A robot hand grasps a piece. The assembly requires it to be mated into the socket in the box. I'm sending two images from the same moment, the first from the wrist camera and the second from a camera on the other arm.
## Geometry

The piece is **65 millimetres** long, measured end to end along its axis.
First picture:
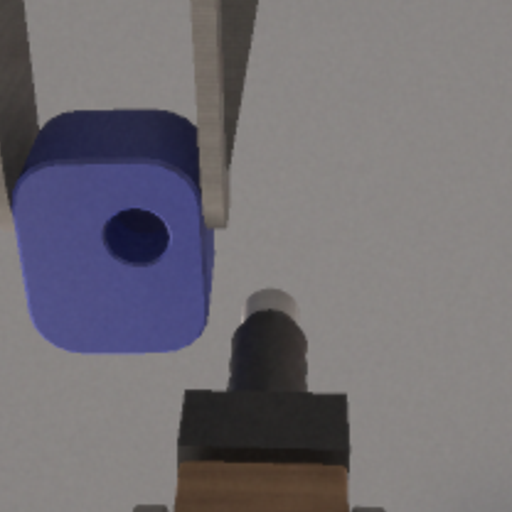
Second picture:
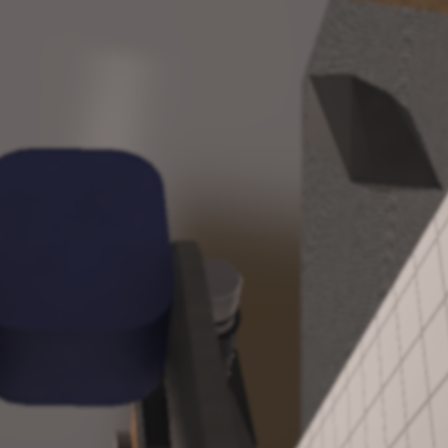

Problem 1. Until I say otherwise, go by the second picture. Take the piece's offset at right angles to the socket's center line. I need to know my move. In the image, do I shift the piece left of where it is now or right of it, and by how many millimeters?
Left of it, 16 mm

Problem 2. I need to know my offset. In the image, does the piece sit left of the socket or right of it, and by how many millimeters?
Right of it, 16 mm

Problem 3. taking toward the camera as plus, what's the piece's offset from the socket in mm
-14 mm
